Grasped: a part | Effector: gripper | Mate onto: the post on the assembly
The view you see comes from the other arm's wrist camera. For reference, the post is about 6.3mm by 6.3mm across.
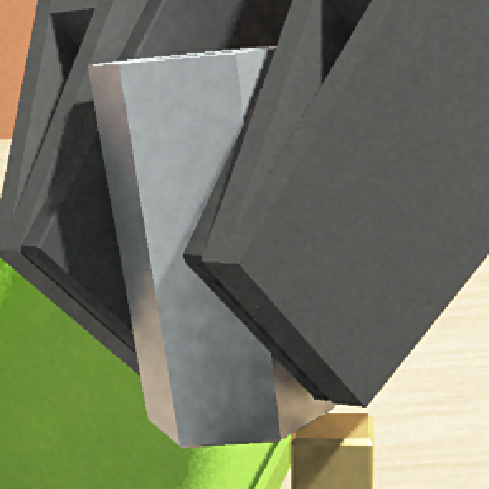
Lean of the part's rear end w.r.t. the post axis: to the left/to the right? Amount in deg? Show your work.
Leading end at (241, 416)
20 mm back along its center line: (206, 145)
If it were straight, that would be at (230, 144)
The difference has a component of 24.7 px to the left
At about 14.48 px/mm, that's 24.7 / 14.48 = 1.7 mm
Its rear end leans asin(1.7 / 20) = 5° that way, so its leading end points to the right
Answer: 5° left

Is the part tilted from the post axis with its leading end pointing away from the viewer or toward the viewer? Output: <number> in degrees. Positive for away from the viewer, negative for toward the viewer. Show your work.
If it were straight, the part would be seen about 70° from end-on
It's seen about 71° from end-on
Its rear end leans 71 - 70 = 1° away from the viewer, so its leading end points toward the viewer
Answer: -1

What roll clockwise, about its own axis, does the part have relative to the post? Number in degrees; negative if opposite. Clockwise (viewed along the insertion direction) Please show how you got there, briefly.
Across its leading end, its midline runs from (154, 422) to (330, 410)
Matched to the post, that would run from (153, 423) to (330, 409)
So it's rolled about 2° clockwise
Answer: 2

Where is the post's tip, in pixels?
(332, 425)

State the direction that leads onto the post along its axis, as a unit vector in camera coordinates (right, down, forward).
[0.00, 0.91, 0.42]

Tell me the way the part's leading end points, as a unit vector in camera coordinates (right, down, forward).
[0.09, 0.91, 0.41]

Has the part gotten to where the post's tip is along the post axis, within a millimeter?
yes

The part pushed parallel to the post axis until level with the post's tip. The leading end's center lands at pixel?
(242, 425)

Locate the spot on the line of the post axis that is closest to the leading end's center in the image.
(332, 415)
